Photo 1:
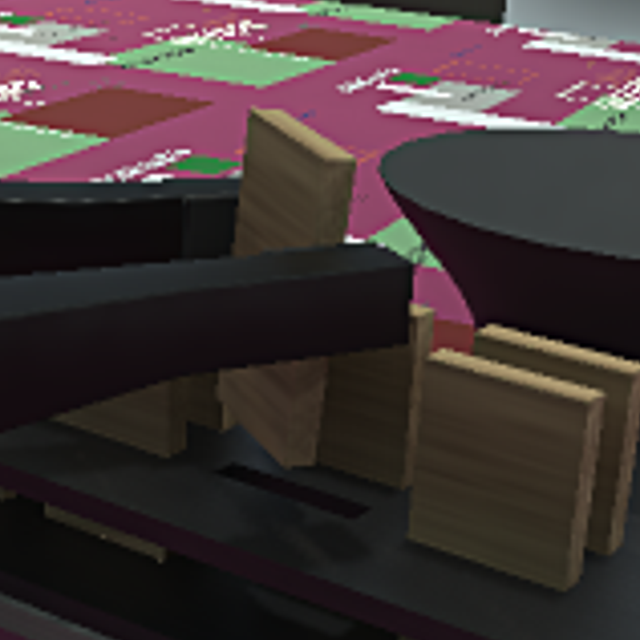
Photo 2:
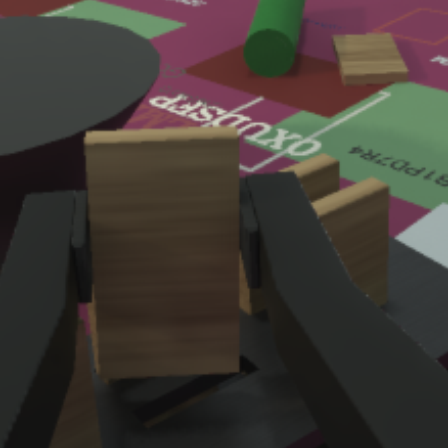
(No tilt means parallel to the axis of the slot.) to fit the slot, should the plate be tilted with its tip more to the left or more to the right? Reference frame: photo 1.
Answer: right
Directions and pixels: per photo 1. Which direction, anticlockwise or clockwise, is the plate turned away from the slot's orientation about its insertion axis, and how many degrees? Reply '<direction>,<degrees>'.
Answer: clockwise,30
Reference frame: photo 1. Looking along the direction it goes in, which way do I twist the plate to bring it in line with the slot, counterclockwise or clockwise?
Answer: Twist it 30° counterclockwise.
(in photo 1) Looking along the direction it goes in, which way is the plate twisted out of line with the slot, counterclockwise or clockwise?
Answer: It's twisted 30° clockwise out of line.
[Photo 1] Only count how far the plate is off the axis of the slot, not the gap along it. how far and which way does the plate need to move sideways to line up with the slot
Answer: 4 mm right
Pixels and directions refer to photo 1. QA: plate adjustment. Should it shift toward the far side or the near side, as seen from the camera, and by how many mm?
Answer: Near side, 3 mm
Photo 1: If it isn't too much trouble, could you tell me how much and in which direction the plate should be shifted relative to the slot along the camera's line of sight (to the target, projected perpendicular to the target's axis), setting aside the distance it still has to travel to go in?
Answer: 3 mm toward the camera
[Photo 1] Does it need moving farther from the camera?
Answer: No.
